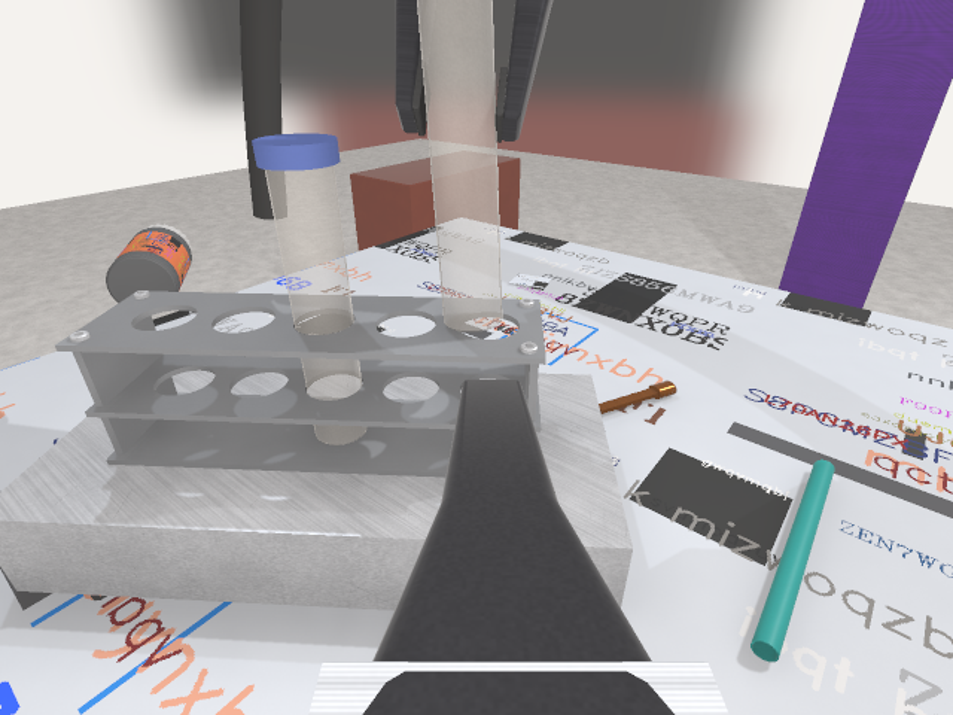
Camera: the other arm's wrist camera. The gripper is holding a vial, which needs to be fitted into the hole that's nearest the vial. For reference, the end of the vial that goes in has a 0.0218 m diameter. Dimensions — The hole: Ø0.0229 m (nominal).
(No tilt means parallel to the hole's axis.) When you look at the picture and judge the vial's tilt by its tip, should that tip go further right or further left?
The tip should go further left.
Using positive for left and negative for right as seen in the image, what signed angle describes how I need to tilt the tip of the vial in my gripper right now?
3°
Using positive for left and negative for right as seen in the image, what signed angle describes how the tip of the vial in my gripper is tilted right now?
-3°
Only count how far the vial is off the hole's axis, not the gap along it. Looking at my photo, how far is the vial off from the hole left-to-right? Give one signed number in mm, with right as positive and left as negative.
-6 mm
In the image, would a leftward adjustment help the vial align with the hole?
No
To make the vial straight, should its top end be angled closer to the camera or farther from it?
It should be angled closer to the camera.
